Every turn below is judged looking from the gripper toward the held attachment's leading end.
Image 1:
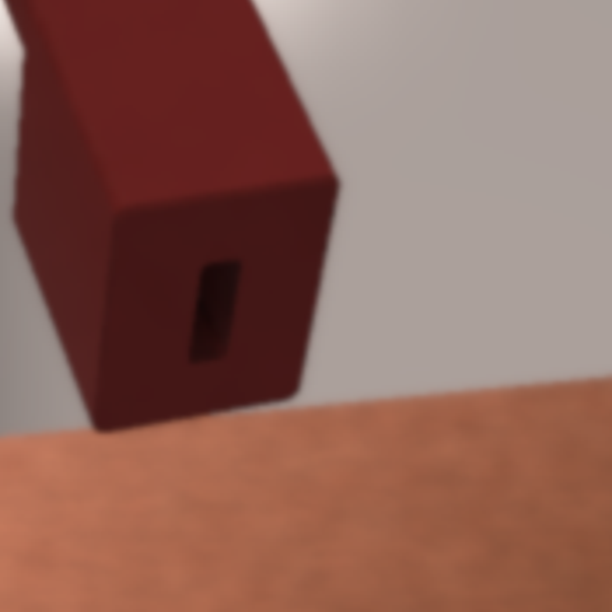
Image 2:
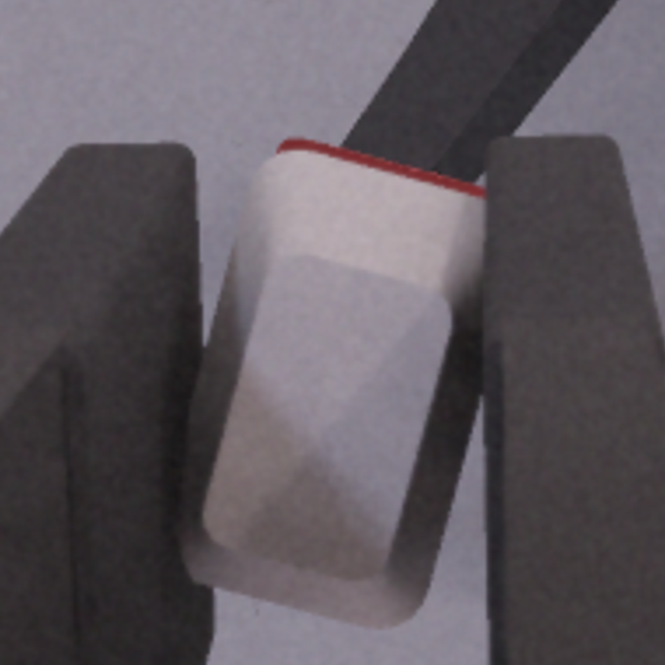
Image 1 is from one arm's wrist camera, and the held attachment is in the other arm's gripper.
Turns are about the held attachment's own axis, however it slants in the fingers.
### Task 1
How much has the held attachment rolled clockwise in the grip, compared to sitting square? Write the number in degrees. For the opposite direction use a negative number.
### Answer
16
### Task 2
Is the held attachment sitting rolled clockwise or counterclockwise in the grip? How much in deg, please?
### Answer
16° clockwise
